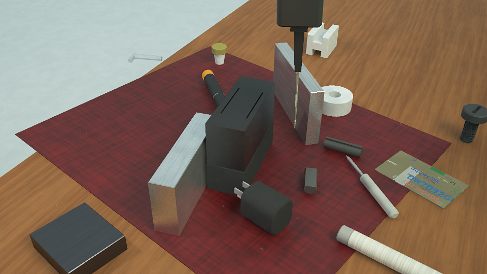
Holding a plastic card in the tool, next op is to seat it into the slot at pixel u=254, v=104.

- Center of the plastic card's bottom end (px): (296, 112)
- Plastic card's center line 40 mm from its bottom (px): (297, 77)
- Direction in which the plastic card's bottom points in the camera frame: [0.03, 0.81, 0.59]
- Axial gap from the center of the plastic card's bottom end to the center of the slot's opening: 1.5 mm
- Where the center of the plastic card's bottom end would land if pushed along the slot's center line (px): (295, 114)
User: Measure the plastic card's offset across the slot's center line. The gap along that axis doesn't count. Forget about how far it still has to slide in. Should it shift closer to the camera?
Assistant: No
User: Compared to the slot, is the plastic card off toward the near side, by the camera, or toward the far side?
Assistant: Toward the near side, 13.6 mm.
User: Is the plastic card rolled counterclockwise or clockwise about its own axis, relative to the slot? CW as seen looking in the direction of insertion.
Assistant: Counterclockwise
